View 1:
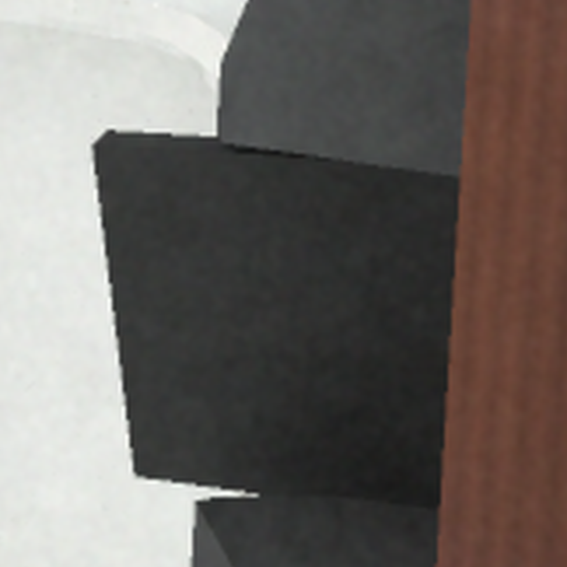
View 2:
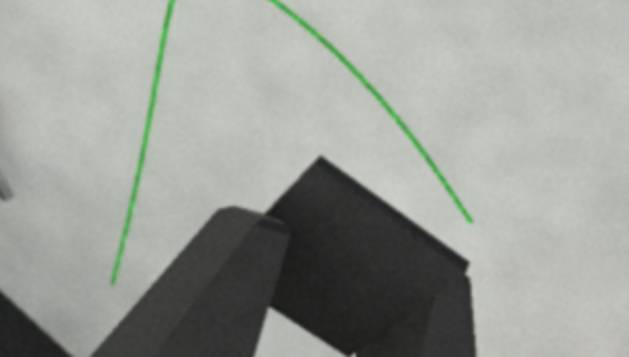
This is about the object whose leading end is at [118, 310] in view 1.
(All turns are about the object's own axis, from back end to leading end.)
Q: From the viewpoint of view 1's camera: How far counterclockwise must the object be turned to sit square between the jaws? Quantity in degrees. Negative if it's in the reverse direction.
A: -24
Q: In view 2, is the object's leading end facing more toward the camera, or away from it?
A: toward
